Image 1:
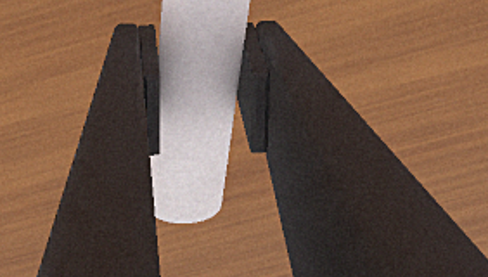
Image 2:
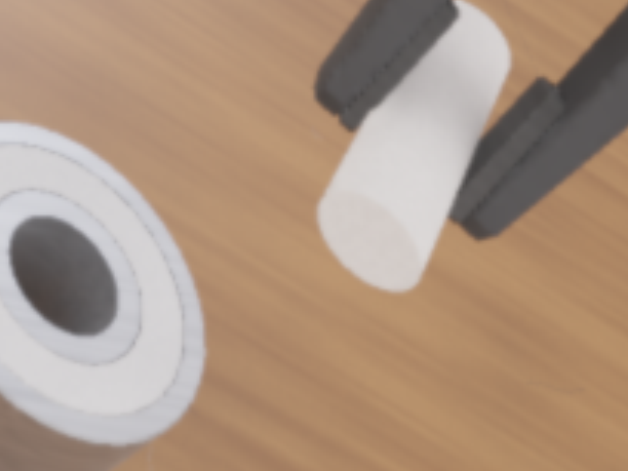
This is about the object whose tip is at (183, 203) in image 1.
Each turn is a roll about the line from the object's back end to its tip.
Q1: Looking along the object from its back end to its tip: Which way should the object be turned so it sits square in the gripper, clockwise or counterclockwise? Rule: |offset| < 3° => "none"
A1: clockwise
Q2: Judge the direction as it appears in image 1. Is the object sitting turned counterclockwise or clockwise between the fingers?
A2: counterclockwise
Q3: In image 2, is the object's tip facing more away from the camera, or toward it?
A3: toward
